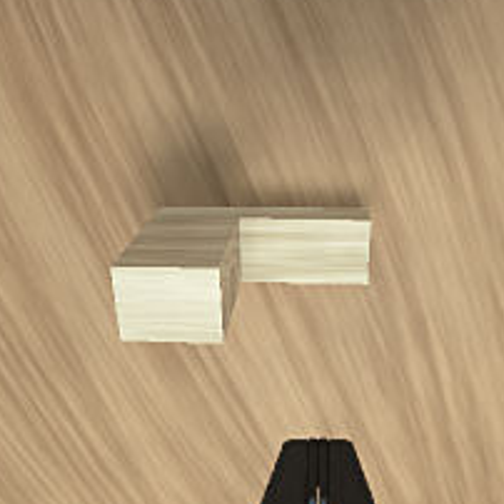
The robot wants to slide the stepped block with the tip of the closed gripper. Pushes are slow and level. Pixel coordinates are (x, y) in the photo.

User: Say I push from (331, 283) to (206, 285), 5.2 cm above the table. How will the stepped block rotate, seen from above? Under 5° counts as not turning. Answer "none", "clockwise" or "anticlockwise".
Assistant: none
